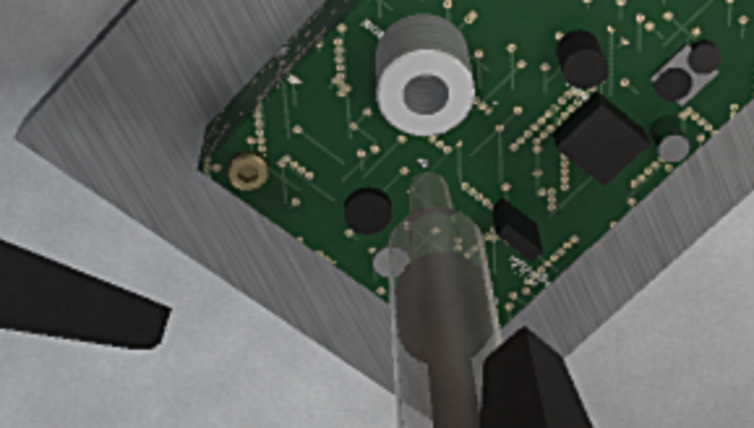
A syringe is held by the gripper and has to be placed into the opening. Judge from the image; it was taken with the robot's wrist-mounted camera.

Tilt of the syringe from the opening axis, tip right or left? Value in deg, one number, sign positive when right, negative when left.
-0.8
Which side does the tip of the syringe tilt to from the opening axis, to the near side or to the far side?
Far side
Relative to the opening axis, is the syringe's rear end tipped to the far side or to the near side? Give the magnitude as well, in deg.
Near side, 4.4°
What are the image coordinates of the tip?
(428, 189)
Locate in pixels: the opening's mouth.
(425, 94)
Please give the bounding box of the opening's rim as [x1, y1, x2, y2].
[402, 74, 449, 115]
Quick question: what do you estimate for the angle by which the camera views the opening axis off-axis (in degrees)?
28.7°
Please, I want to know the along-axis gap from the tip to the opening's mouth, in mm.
25 mm
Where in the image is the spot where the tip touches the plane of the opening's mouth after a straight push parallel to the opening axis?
(419, 89)
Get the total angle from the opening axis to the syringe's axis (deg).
4.4°
